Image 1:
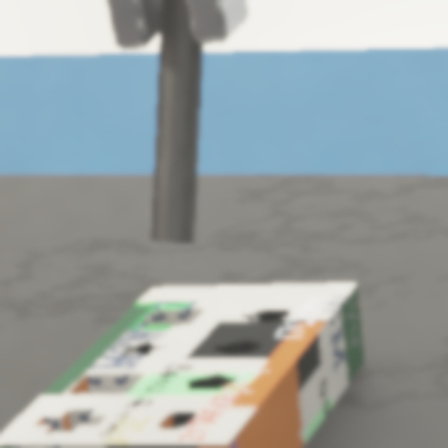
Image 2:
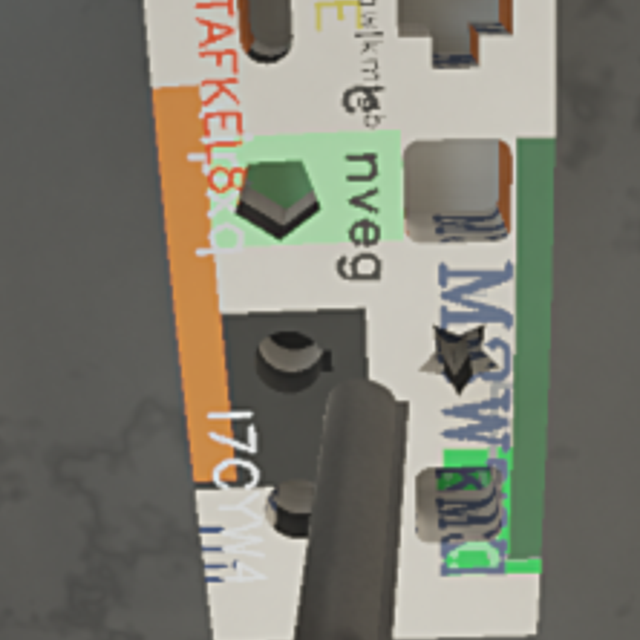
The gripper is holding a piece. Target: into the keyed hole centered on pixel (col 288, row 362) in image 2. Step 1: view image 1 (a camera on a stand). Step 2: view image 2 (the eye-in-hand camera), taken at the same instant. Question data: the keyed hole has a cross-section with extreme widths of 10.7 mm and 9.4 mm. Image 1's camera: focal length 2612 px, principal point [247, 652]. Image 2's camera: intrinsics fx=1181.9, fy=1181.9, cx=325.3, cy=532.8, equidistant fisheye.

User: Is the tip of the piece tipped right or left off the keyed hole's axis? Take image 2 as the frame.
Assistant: Right
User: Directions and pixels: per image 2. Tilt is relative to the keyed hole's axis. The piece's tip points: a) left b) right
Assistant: b
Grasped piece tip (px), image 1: [175, 242]
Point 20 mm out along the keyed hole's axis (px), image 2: [279, 426]
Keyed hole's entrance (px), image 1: [240, 347]
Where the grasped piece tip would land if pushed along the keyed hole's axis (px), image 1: [189, 355]
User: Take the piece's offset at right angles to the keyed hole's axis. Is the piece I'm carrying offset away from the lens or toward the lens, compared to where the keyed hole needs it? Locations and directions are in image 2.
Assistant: It's offset toward the lens.
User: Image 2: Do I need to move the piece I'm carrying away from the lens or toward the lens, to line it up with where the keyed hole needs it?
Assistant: I need to move it away from the lens.
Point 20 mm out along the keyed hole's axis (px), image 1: [231, 259]
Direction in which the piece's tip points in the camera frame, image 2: [0.09, -0.73, 0.68]
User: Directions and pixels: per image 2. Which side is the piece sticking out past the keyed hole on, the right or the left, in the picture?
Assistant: right
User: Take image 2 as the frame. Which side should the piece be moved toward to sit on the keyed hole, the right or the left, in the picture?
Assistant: left
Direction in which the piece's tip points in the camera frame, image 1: [-0.05, 0.98, 0.18]
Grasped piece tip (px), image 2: [362, 405]
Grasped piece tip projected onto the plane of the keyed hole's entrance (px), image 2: [362, 325]
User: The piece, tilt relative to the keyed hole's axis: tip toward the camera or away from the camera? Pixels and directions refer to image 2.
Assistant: Toward
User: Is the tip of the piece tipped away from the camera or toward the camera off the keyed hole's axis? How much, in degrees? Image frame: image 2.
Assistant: 16 degrees toward
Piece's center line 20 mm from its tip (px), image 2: [348, 531]
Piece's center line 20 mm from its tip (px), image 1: [180, 148]
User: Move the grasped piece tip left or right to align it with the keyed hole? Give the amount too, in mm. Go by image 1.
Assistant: 11.4 mm right
